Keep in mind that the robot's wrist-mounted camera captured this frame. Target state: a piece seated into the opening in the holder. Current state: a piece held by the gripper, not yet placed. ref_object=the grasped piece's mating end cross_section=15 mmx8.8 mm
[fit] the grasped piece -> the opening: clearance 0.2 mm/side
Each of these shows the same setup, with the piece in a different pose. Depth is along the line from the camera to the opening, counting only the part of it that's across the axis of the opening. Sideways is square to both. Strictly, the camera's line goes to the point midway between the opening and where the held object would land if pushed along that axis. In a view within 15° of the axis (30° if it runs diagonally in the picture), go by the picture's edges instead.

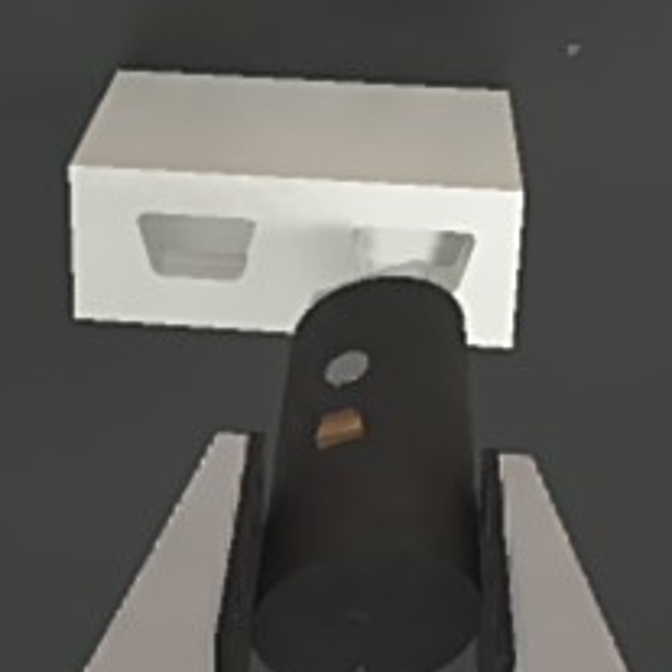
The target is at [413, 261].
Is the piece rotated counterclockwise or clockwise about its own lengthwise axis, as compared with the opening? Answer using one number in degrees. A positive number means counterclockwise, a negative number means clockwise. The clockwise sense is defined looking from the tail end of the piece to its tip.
24
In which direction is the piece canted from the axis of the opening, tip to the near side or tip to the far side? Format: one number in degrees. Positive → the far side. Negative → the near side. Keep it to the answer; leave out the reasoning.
0
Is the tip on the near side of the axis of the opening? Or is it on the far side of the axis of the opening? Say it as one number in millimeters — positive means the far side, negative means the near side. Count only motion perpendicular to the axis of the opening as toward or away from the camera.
2.0
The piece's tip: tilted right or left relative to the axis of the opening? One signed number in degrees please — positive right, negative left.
0
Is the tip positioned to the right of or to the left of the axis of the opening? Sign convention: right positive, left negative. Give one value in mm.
-4.1
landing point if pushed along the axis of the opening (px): [380, 273]
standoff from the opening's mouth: 6.4 mm

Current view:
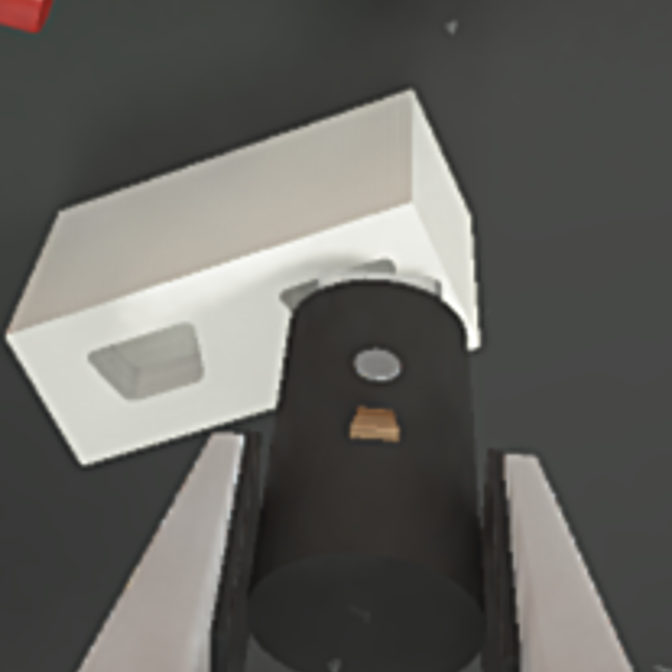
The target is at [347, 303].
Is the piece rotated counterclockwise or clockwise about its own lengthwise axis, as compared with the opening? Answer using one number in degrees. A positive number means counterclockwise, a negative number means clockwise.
-25
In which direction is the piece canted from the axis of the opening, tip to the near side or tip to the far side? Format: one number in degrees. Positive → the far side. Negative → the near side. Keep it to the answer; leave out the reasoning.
3
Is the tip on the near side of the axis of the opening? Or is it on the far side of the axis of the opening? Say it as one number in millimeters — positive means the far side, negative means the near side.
-2.4
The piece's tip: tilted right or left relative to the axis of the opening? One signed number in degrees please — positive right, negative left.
0
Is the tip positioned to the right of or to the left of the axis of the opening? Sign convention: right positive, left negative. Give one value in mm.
3.9
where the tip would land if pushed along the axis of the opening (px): [379, 289]
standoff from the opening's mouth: 2.7 mm

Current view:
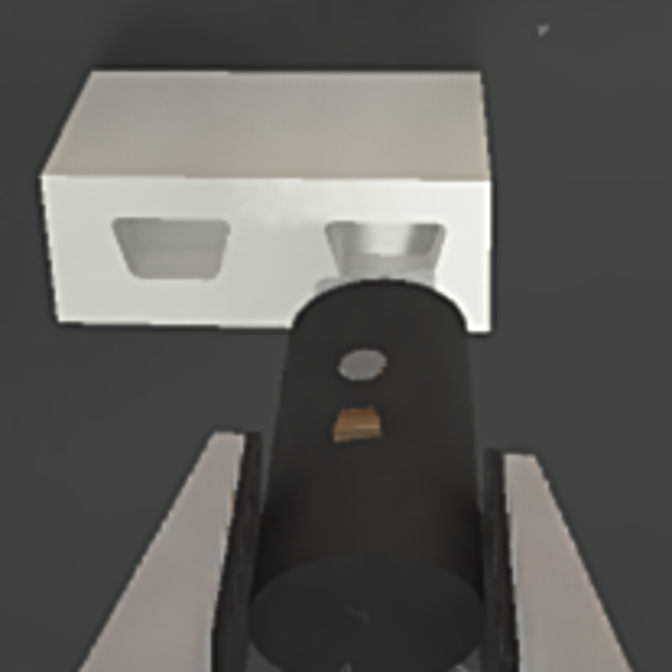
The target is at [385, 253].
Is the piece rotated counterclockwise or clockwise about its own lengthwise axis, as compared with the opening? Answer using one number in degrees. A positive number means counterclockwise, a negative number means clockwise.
8
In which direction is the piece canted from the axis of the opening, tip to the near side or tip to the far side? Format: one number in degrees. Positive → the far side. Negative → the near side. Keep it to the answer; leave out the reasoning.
3
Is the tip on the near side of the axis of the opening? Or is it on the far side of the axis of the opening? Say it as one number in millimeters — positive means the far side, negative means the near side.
2.0
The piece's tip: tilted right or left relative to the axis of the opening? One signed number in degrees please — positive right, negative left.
0
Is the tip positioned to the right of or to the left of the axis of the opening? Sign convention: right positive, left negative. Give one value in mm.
-0.6
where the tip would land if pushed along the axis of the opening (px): [380, 265]
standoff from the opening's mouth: 7.5 mm

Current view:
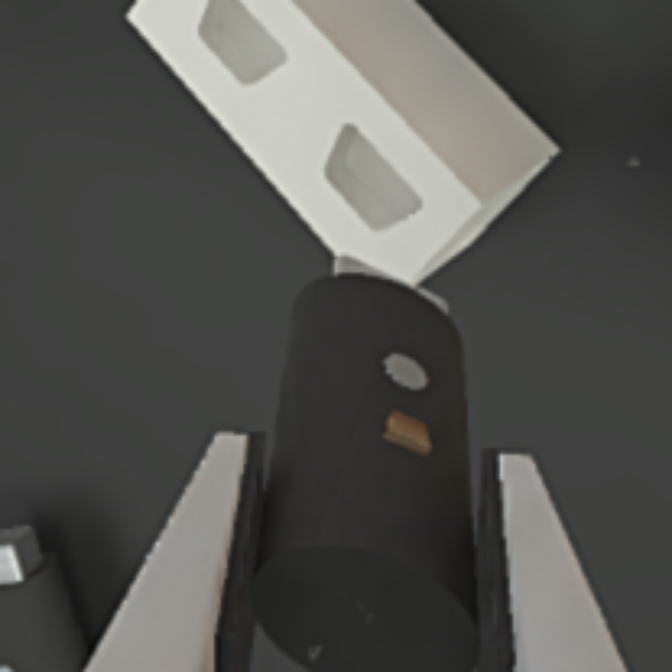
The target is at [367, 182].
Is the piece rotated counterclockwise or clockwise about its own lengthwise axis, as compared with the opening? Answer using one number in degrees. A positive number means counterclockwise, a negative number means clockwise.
11
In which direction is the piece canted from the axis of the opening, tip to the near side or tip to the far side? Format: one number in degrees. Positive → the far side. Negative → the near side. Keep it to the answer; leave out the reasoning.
14
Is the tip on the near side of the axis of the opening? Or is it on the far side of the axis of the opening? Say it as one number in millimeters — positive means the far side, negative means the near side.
-2.8
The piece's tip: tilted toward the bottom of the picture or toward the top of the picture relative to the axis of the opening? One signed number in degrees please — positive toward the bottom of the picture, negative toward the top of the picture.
-25
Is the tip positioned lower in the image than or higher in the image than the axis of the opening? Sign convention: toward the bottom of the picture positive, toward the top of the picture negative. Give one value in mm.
13.4
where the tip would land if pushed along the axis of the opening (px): [436, 259]
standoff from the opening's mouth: 16.5 mm

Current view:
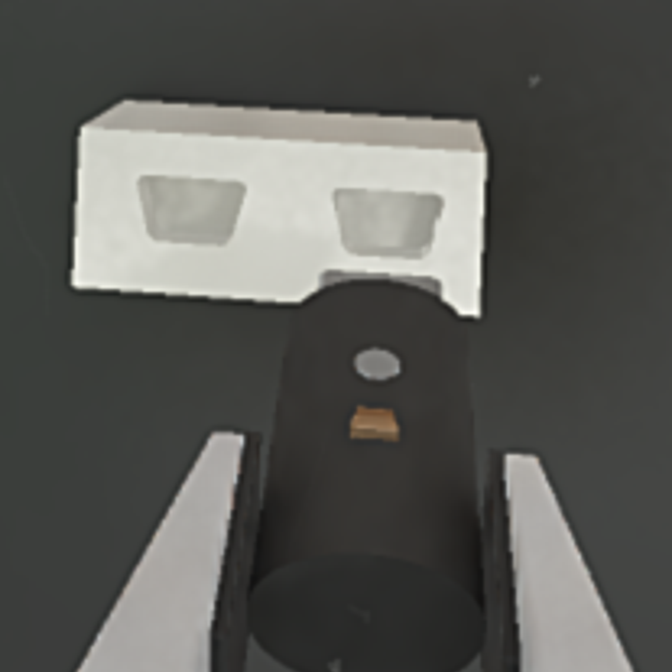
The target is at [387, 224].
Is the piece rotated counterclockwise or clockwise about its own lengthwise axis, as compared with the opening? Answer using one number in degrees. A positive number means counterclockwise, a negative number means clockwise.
0
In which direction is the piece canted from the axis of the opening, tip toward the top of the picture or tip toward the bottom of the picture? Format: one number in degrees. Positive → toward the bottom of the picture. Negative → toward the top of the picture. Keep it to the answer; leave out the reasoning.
-18
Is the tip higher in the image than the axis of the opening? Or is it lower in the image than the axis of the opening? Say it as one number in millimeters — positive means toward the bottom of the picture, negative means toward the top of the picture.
4.9
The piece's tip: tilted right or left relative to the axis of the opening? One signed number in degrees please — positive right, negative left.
0
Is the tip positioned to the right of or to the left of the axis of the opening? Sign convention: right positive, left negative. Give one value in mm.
-0.5
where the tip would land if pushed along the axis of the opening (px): [383, 259]
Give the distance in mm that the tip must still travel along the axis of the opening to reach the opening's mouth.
Can't tell exactly from nearly end-on: probably 16 to 36 mm. A side view would settle it.

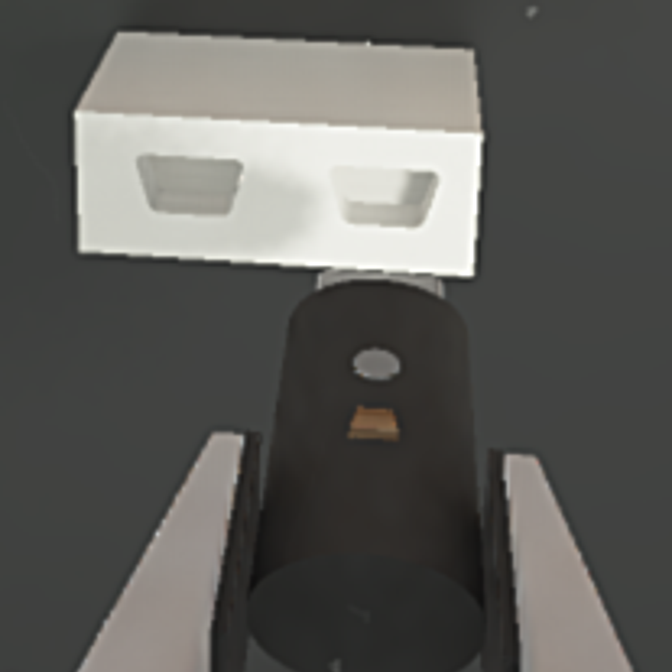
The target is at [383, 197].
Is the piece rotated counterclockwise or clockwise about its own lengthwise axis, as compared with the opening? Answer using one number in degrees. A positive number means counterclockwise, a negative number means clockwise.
0
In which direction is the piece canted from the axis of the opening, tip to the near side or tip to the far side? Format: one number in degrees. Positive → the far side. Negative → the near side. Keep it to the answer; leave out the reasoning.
0
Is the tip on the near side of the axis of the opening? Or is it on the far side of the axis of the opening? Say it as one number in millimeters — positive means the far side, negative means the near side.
0.0
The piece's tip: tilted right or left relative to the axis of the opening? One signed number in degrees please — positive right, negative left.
0
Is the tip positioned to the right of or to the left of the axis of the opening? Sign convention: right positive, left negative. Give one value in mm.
0.0
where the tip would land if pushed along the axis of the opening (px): [383, 197]
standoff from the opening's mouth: 25.4 mm

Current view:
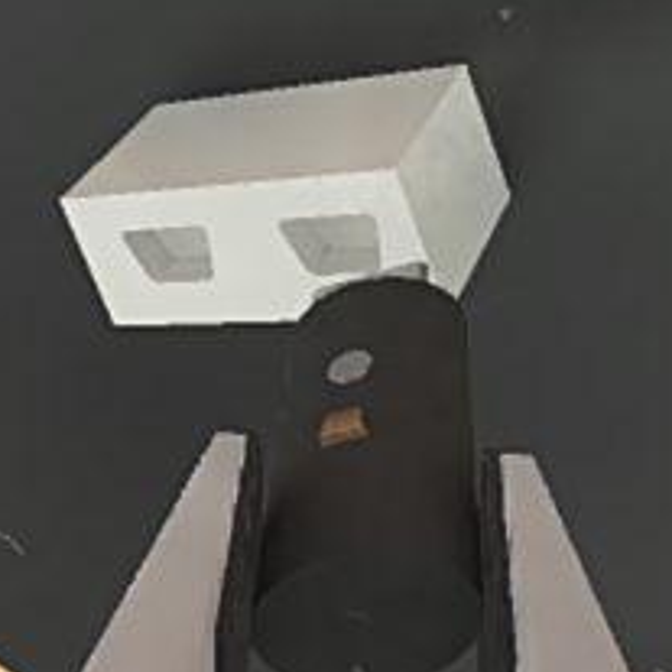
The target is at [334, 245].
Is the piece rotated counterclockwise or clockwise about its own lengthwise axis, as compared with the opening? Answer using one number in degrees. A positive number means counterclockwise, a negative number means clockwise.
0
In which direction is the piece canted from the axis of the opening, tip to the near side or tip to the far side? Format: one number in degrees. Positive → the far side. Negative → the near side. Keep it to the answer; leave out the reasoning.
14
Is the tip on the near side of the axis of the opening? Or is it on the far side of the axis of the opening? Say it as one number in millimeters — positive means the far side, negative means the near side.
-8.8
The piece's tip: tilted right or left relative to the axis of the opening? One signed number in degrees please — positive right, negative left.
-15
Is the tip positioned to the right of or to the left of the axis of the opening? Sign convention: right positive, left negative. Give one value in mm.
8.6
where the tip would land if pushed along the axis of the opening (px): [415, 241]
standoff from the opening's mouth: 13.1 mm

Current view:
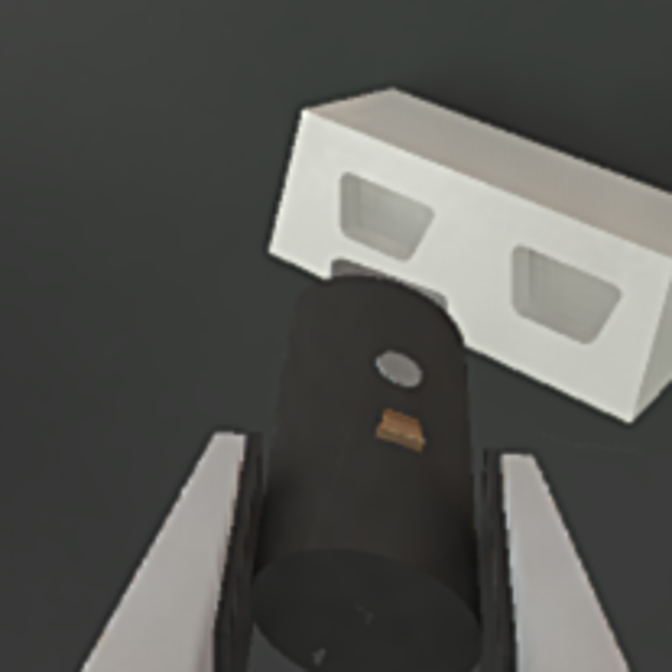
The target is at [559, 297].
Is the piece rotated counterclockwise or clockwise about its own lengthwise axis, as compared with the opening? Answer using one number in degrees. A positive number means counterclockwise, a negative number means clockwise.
-10
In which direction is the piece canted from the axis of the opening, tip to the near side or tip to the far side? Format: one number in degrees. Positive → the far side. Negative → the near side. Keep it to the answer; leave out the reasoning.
11
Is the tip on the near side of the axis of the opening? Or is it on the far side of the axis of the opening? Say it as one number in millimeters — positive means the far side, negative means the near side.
10.1
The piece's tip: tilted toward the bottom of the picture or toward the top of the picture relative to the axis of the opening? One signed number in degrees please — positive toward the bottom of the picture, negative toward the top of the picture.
-30
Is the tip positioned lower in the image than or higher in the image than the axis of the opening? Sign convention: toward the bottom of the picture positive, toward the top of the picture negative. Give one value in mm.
-10.6
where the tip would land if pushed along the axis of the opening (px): [459, 260]
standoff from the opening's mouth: 23.7 mm
